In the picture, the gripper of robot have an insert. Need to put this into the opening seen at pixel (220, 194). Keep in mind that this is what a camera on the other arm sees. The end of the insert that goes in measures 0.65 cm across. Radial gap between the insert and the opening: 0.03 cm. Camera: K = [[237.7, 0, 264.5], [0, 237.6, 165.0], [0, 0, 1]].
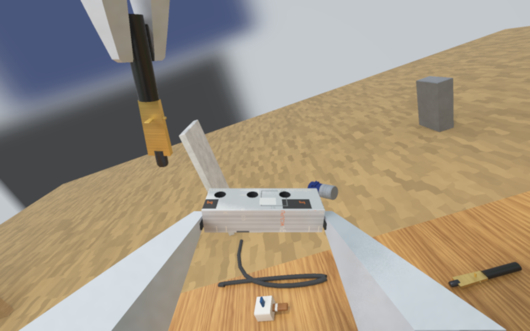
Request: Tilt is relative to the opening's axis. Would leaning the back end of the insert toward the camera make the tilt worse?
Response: Yes
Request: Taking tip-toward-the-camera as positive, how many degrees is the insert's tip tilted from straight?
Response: -3 degrees
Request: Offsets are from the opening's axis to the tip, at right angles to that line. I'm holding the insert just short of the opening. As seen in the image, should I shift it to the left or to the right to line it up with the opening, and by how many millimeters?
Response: To the right, 29.5 mm
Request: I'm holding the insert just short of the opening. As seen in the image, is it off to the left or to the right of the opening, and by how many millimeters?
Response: To the left, 29.5 mm
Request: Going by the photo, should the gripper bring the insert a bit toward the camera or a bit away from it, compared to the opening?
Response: A bit toward the camera, 16.7 mm.
